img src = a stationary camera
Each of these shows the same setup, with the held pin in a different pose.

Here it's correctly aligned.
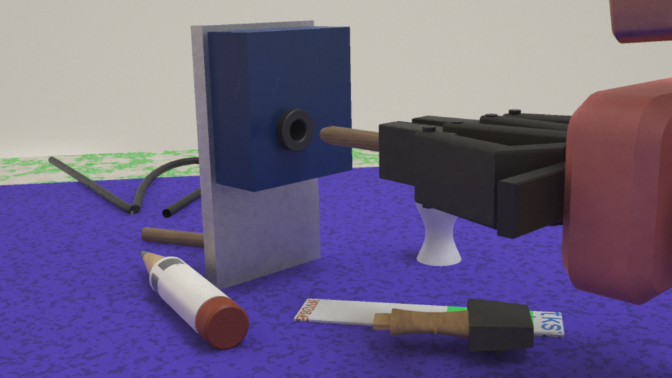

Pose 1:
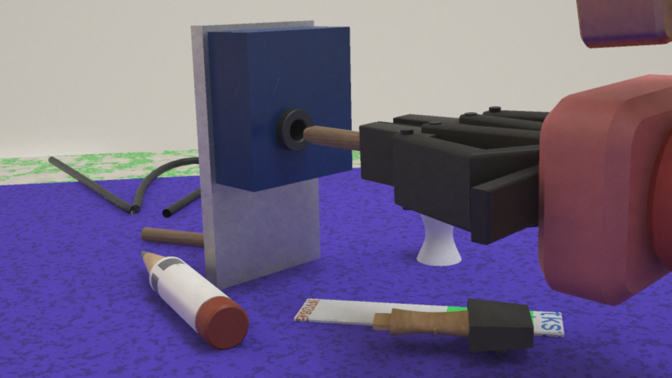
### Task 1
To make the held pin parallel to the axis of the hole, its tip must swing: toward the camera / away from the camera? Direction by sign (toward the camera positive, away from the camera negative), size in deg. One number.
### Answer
0
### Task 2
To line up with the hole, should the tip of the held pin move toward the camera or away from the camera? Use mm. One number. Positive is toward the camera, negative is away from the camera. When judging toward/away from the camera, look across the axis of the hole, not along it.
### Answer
-4.3

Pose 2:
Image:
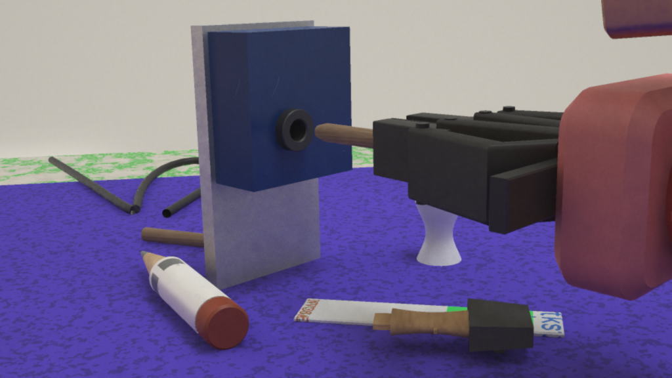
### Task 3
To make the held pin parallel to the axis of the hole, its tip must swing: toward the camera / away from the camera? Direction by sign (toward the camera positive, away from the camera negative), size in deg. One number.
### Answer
0
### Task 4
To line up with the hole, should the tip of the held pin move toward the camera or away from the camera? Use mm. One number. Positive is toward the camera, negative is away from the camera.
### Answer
-1.5

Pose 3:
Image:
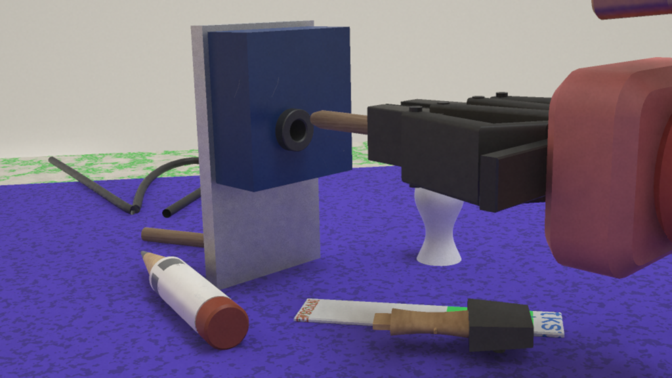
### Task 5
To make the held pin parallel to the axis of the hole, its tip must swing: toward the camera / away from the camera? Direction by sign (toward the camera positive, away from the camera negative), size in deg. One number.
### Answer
0
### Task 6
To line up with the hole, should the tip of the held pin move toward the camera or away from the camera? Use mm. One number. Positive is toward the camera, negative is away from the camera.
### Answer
-0.7

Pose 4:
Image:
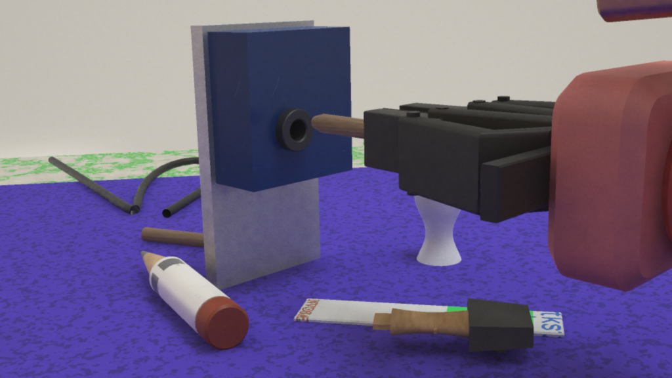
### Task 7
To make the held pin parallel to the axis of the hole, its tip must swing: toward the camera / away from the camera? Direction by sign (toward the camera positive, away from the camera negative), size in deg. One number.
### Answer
+3
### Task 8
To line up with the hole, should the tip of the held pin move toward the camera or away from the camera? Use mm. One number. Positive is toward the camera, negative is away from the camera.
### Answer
-5.1

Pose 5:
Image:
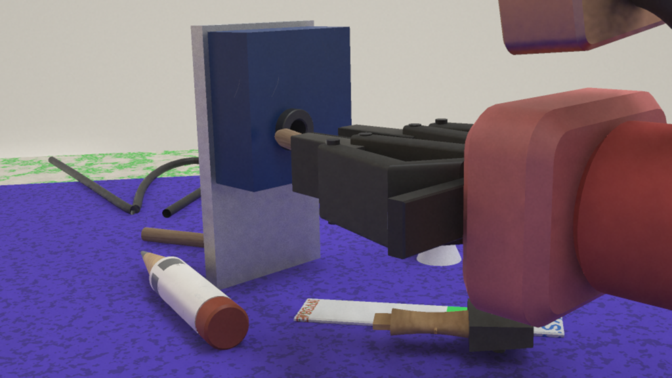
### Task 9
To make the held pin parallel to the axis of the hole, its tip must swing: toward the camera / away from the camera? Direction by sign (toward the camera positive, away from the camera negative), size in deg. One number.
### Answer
+14
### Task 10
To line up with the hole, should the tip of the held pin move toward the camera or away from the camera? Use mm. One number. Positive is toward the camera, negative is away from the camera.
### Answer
-13.6

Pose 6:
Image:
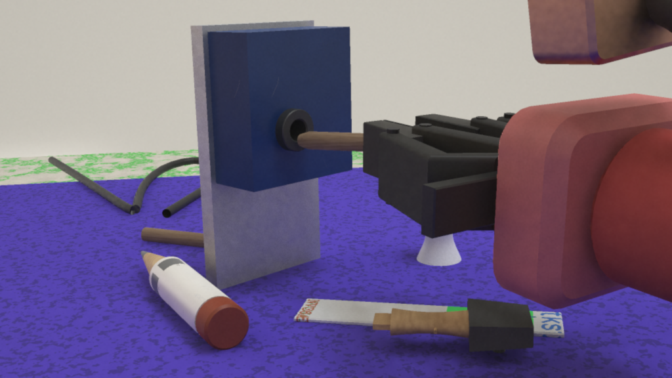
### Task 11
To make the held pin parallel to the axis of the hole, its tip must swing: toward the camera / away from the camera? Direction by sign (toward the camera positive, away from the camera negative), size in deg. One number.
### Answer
-12
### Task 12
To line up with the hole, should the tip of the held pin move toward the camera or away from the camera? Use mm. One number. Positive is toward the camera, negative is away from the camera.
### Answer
+1.4

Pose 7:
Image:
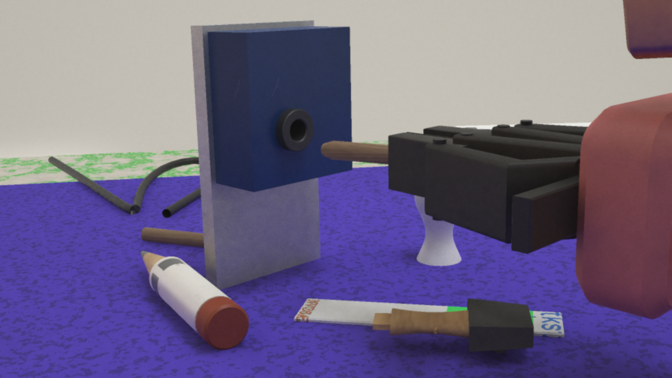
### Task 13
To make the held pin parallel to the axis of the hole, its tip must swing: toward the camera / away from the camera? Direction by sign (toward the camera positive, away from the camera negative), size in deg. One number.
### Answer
-5
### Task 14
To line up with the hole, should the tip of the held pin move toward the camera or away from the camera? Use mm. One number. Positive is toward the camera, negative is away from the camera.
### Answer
-1.6
